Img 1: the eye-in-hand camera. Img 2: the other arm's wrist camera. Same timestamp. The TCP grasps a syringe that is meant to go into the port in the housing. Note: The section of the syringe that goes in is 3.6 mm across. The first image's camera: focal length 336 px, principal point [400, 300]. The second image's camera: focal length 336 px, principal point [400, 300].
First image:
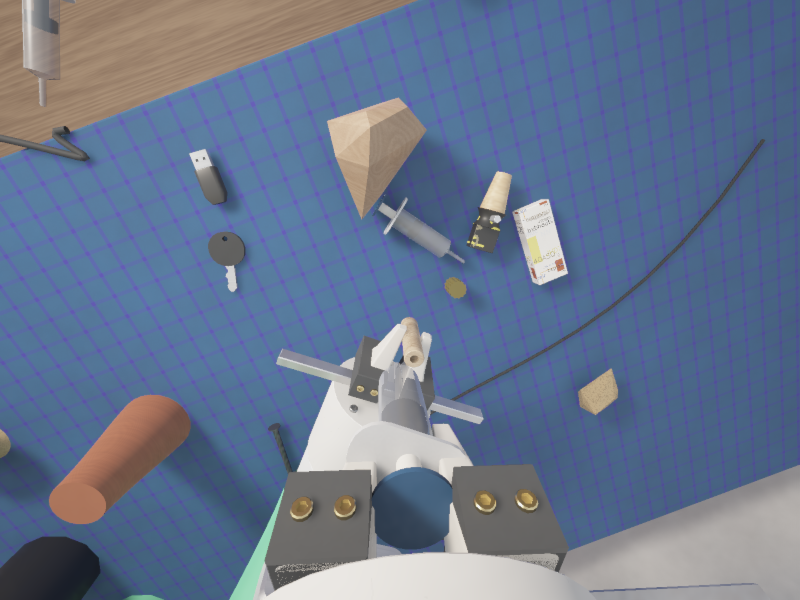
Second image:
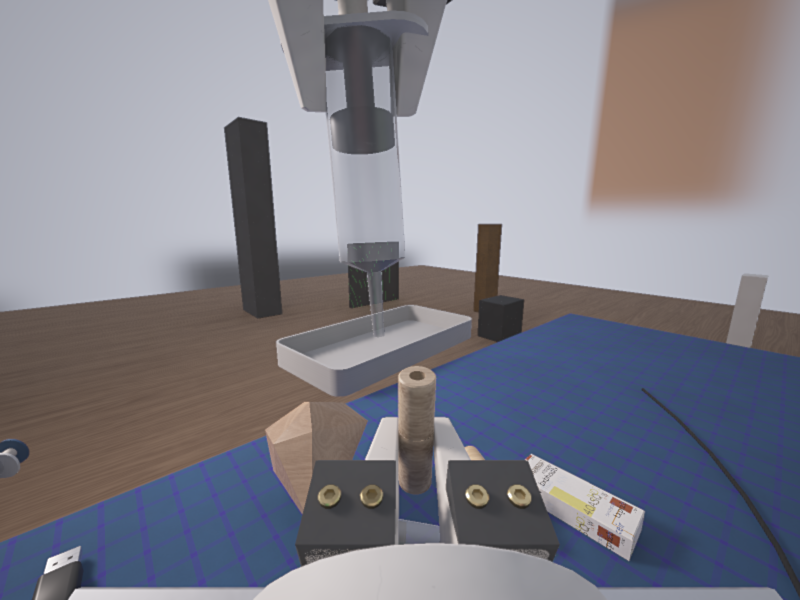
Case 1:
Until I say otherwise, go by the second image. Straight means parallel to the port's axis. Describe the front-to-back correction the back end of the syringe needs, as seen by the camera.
Leaning toward the camera
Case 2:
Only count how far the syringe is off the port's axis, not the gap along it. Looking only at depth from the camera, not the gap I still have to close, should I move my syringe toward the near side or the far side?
Toward the near side.
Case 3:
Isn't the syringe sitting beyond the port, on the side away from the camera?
Yes
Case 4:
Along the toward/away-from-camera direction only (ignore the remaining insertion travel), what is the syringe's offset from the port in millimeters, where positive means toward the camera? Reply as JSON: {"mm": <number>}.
{"mm": -0.9}
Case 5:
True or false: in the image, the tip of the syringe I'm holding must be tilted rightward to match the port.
False
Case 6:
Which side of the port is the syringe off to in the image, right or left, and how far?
Left, 10.1 mm
